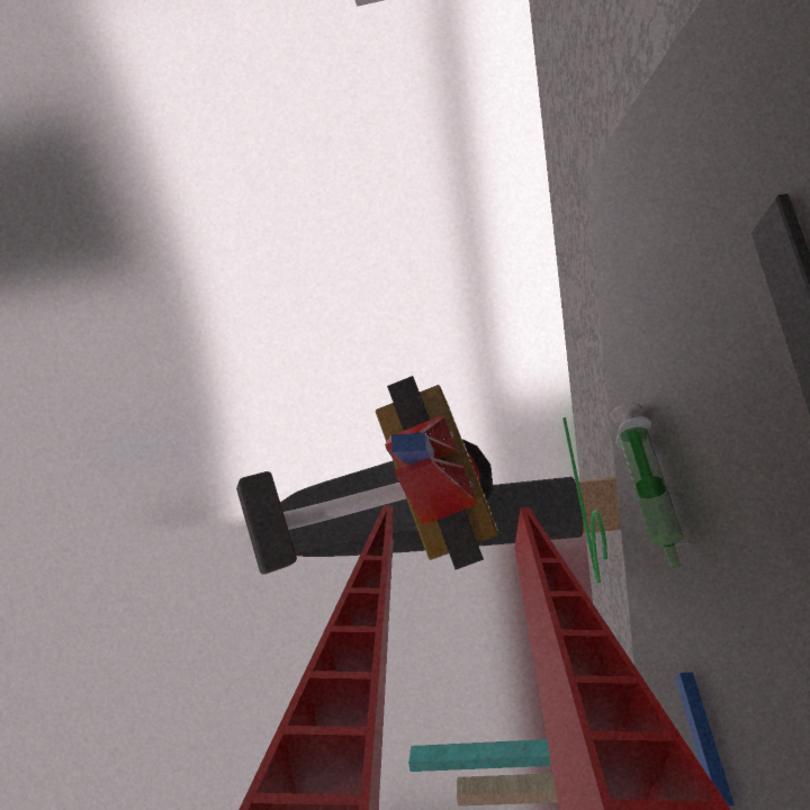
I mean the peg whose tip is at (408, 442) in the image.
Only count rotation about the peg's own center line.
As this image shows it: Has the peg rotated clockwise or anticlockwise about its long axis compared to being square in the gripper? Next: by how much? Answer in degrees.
Clockwise, 18.1 degrees
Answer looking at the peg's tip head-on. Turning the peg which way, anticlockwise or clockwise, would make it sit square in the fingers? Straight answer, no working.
Anticlockwise
